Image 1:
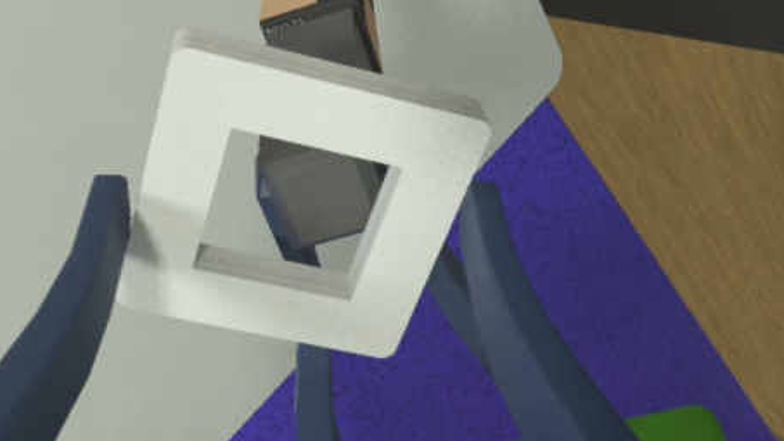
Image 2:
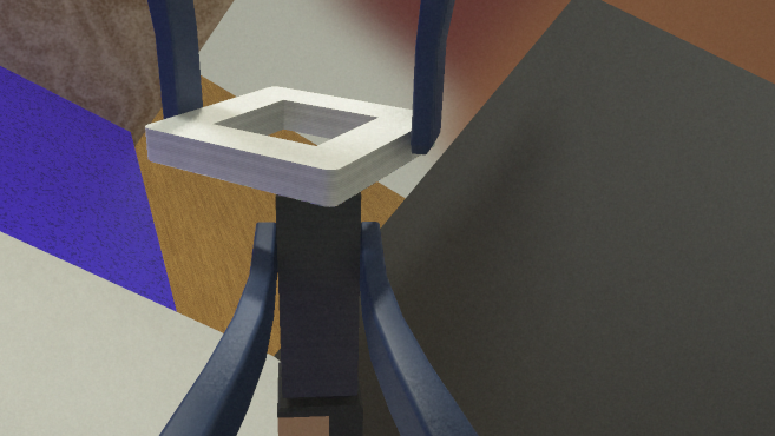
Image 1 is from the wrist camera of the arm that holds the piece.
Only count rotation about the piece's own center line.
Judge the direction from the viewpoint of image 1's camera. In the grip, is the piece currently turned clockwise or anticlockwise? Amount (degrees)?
clockwise, 15°
